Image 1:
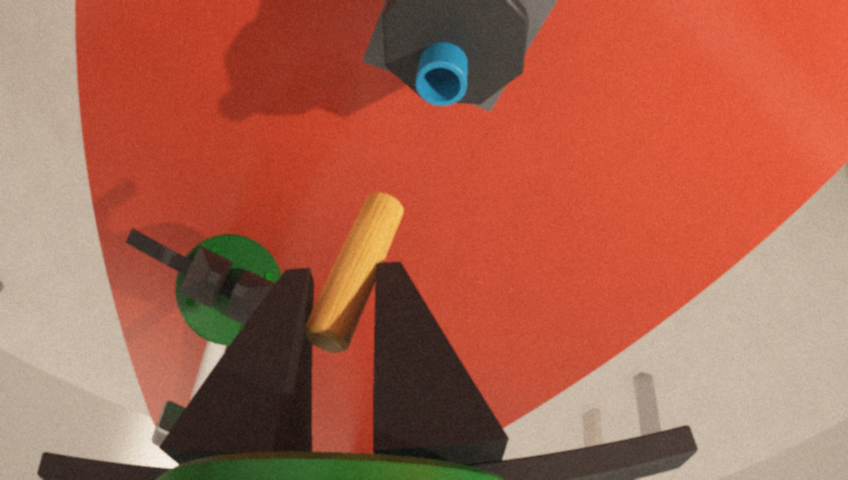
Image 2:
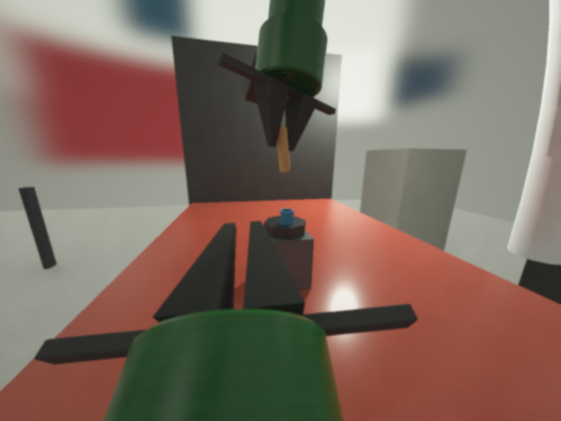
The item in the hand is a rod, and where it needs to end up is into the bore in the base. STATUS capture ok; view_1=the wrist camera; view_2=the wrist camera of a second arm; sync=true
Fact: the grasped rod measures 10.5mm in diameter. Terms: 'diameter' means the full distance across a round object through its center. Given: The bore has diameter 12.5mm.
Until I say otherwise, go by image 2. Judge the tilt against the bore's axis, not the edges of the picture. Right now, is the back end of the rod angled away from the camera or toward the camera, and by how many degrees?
Toward the camera, 9 degrees
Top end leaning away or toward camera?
toward
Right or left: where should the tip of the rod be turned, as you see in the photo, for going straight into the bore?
left
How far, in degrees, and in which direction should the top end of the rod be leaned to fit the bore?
6° to the right
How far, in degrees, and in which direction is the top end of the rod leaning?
6° to the left
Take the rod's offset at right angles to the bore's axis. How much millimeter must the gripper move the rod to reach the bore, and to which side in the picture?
2.6 mm to the right
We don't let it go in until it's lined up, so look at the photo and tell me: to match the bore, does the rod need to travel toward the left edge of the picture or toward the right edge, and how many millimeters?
Toward the right edge, 2.6 mm
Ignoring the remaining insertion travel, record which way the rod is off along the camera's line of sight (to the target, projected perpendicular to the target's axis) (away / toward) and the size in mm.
Toward, 15.9 mm
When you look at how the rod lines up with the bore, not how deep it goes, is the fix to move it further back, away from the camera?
Yes
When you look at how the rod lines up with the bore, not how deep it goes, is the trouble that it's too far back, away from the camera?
No
